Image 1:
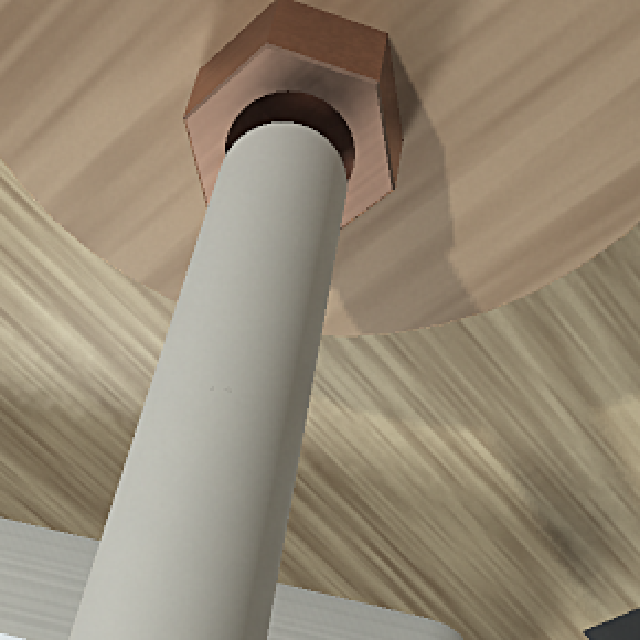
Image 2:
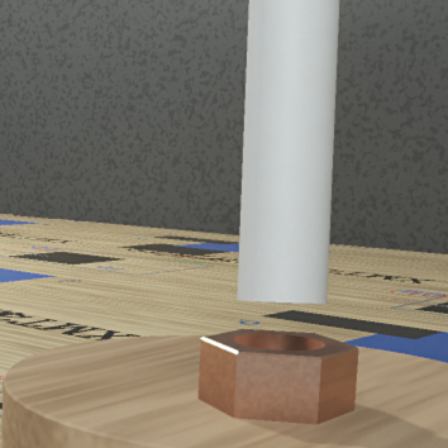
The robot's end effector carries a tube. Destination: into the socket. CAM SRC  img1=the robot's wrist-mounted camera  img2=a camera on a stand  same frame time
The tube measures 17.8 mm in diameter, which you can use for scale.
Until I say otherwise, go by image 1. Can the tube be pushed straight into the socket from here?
Not yet. Swing the tube's back end 7° farther from the camera, pivoting on its tip. Then slide it straight in.
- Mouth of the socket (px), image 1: (289, 155)
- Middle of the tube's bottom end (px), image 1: (281, 188)
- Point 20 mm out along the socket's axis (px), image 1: (269, 237)
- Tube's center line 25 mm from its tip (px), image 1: (260, 275)
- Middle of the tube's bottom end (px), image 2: (281, 301)
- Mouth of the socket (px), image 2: (278, 341)
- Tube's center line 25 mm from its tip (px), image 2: (286, 178)
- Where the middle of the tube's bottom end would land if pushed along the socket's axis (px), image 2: (279, 341)
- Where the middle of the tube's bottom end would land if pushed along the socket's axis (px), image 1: (289, 155)
